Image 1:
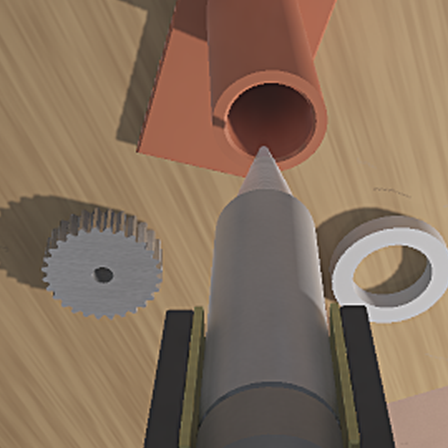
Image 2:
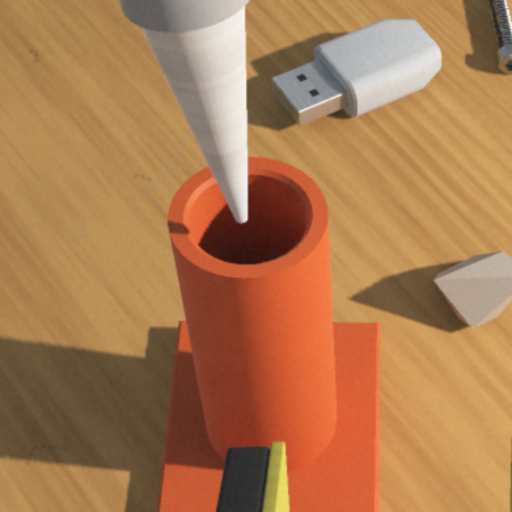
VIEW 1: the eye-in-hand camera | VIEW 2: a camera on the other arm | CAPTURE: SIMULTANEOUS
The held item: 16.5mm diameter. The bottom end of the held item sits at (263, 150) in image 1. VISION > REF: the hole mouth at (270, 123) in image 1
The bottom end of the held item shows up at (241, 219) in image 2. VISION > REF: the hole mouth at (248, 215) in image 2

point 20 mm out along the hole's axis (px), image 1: (278, 176)
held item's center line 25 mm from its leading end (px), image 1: (264, 202)
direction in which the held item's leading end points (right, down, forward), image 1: [-0.06, -0.47, 0.88]
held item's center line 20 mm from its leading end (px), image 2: (214, 106)
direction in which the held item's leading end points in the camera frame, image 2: [0.05, 0.67, 0.74]
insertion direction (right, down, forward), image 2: [-0.06, 0.57, 0.82]
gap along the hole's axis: 4.0 mm
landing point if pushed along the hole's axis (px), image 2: (244, 236)
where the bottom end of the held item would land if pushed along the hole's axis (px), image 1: (262, 140)
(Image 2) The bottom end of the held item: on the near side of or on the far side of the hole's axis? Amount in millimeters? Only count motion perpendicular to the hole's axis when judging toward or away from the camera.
4.0 mm to the near side
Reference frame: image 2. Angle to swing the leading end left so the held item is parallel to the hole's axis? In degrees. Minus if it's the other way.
5
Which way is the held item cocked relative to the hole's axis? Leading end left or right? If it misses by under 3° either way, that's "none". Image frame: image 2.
right
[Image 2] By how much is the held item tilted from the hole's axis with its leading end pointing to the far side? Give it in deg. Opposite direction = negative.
-9
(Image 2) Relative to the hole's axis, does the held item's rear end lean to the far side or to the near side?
far side
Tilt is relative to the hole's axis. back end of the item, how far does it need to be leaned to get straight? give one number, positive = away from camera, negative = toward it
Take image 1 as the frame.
+10°
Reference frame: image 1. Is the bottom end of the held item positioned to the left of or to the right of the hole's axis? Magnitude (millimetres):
2.1 mm left
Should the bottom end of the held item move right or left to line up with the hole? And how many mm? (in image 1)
2.1 mm right
